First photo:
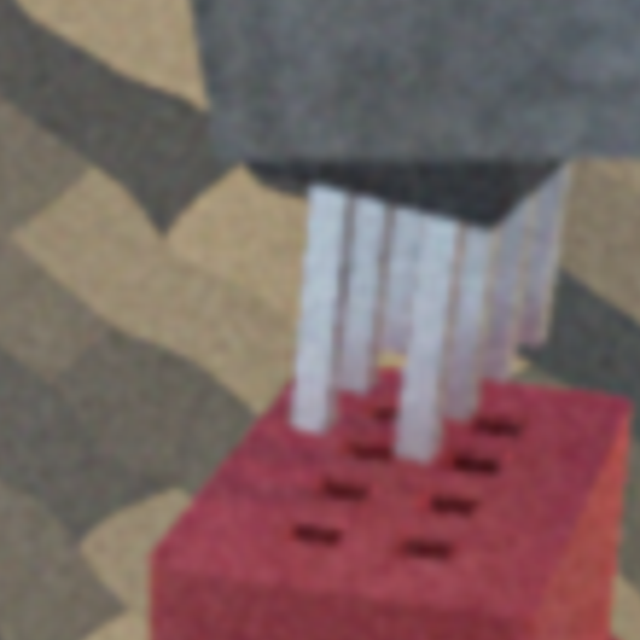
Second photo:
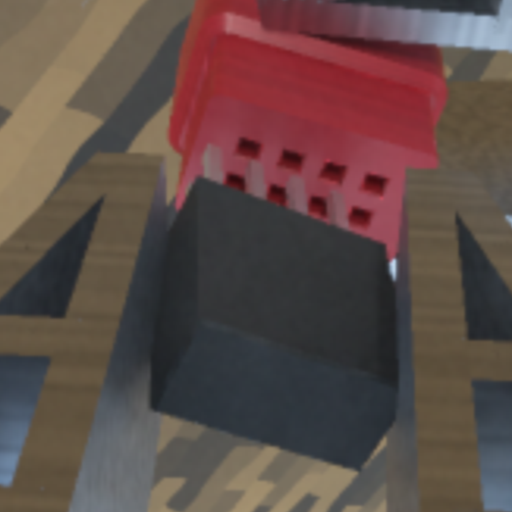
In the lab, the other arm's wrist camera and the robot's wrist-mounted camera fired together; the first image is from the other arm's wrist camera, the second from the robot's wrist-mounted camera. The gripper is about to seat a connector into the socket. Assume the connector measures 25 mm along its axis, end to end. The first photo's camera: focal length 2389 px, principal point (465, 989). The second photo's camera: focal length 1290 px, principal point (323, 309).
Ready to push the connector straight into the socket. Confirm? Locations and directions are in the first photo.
No. Tilt the connector's rear end 4 degrees to the left and 4 degrees away from the viewer, pivoting on its tip. Turn it 8 degrees anticlockwise, as seen from its rear end. Move the connector 3 mm toward the viewer. Then guide it straight in.

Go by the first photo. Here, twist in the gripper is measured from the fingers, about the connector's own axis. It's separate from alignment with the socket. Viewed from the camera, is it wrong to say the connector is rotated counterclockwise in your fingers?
Yes

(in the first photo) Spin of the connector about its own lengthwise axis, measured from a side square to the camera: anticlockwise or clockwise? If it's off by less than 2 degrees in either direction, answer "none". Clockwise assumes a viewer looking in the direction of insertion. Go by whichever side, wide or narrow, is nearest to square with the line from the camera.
Clockwise
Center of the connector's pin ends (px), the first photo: (425, 378)
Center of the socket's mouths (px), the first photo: (408, 474)
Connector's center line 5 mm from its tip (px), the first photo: (443, 230)
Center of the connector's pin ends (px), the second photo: (264, 192)
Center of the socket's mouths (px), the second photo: (305, 184)
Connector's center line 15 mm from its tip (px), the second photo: (275, 305)
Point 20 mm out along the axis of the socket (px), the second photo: (303, 352)
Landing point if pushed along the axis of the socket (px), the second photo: (265, 177)
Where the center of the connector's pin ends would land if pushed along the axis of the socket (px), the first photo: (422, 437)

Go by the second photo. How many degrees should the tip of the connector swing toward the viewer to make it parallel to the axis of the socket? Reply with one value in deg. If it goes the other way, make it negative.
4

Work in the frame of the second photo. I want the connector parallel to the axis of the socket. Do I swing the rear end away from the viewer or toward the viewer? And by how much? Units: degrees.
4 degrees away
